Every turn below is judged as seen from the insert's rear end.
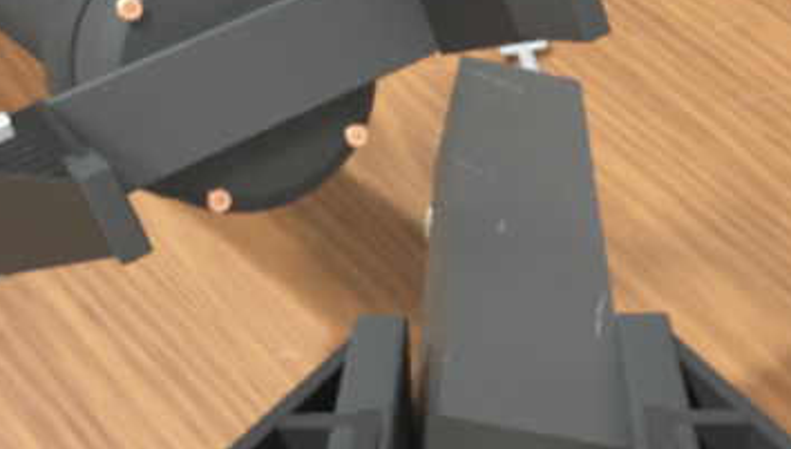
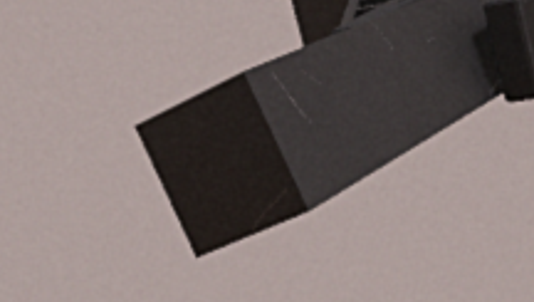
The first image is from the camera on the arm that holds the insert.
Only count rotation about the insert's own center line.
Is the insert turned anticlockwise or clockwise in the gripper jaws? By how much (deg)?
Clockwise, 14°
